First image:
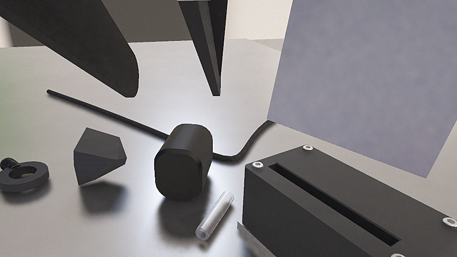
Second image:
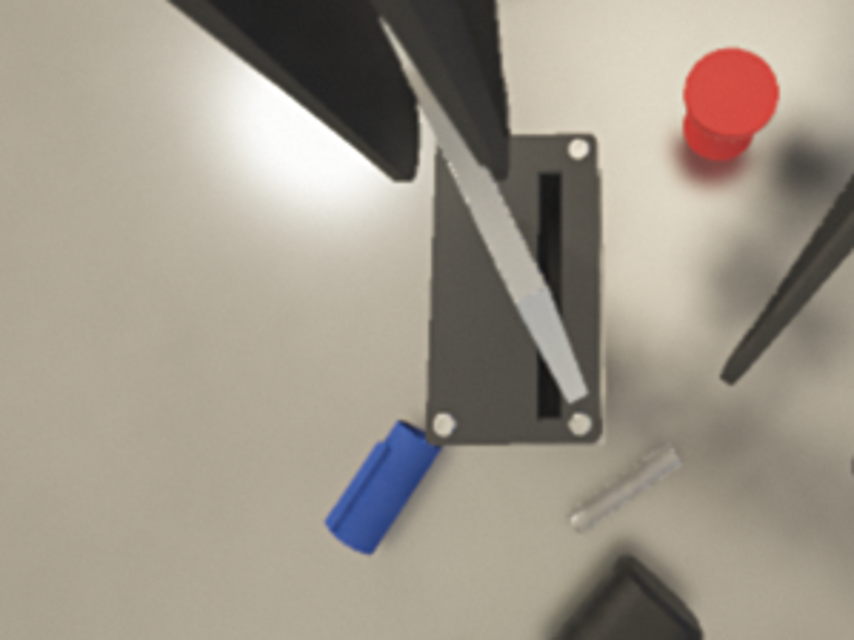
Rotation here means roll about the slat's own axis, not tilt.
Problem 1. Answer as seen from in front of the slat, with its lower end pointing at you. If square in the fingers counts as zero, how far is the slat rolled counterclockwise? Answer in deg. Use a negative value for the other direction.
-26
